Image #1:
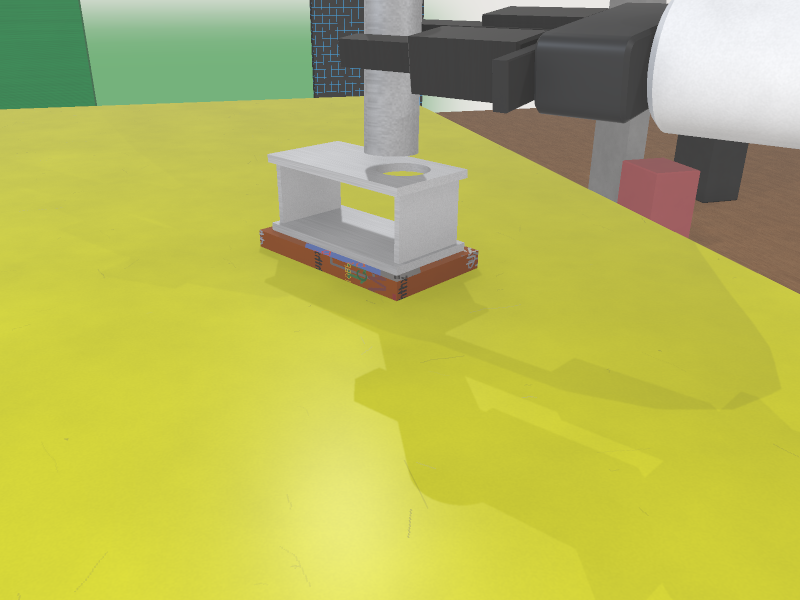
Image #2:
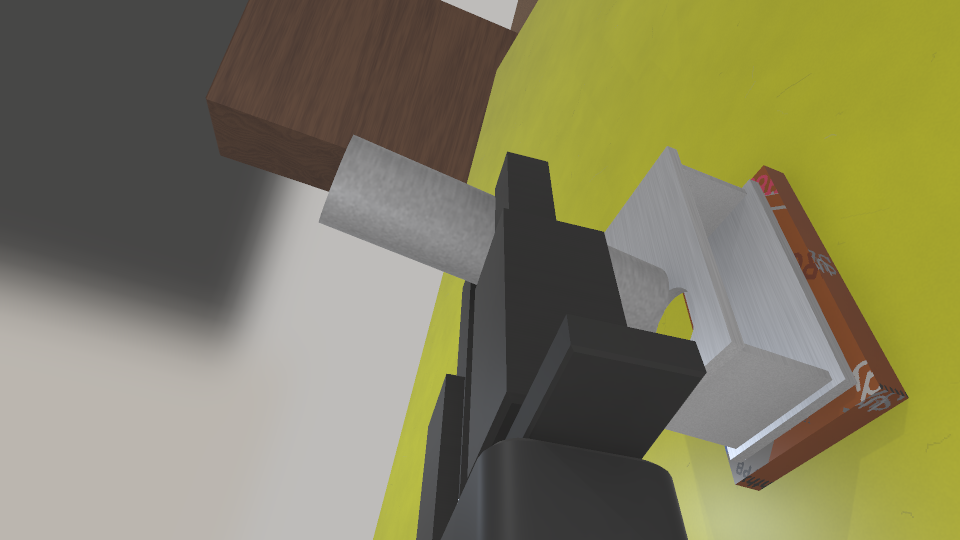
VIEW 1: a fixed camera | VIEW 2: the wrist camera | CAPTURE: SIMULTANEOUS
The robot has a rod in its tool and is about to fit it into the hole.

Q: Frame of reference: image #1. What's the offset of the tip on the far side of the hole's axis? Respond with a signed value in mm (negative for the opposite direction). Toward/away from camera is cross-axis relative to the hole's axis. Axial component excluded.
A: 4

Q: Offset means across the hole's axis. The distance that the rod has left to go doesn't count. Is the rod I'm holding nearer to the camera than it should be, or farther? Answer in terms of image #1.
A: It's farther than it should be.

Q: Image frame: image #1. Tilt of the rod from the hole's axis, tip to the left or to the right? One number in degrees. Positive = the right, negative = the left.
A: -0.7

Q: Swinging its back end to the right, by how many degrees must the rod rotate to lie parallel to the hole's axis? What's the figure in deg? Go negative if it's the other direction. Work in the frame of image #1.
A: -0.7

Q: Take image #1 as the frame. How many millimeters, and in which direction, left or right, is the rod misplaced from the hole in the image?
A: 6 mm, left

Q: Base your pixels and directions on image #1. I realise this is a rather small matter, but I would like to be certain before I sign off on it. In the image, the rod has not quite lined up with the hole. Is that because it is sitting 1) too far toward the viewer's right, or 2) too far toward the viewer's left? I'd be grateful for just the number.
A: 2

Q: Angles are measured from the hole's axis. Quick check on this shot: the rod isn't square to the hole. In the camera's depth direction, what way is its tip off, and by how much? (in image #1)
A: Toward the camera, 3.7°

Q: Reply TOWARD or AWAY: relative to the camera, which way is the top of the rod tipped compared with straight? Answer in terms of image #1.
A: AWAY
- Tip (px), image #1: (391, 152)
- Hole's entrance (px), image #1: (403, 169)
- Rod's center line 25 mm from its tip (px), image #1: (391, 96)
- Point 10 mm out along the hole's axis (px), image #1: (403, 147)
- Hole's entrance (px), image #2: (667, 328)
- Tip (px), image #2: (642, 305)
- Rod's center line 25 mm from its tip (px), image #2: (571, 276)
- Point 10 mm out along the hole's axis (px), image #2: (638, 318)
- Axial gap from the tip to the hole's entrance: 7 mm
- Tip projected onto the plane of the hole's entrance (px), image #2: (662, 312)
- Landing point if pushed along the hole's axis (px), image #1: (391, 166)

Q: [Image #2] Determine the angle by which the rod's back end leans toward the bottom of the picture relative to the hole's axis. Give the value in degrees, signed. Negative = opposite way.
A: -3.8

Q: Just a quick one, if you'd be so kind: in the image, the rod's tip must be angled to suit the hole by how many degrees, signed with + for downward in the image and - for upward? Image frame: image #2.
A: -3.8°
